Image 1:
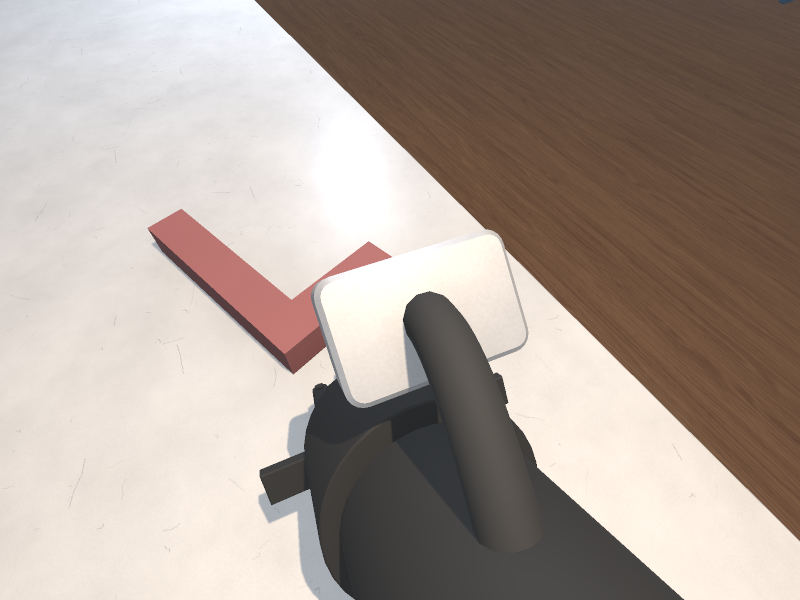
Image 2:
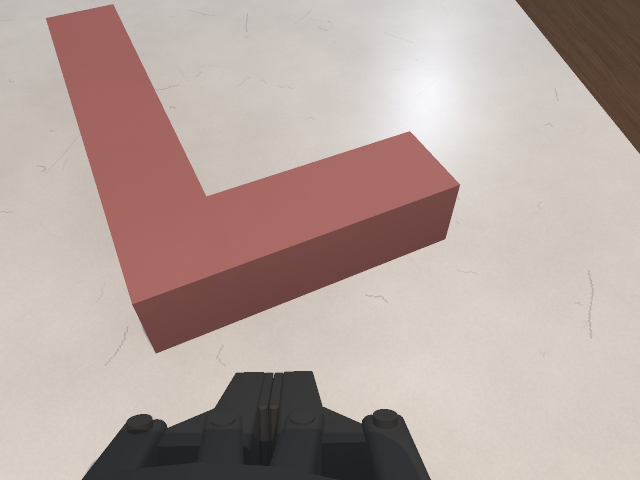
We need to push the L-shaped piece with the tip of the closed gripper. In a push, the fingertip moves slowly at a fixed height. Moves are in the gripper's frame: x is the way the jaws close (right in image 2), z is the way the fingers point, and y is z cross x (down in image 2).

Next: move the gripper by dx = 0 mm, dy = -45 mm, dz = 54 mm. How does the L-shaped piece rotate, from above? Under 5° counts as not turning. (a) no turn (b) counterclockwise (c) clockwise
b

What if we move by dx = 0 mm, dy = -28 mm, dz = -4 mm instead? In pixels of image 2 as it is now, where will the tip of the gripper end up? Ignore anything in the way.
(270, 308)

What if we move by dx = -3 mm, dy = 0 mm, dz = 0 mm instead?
(264, 418)

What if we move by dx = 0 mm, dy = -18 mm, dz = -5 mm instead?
(271, 353)
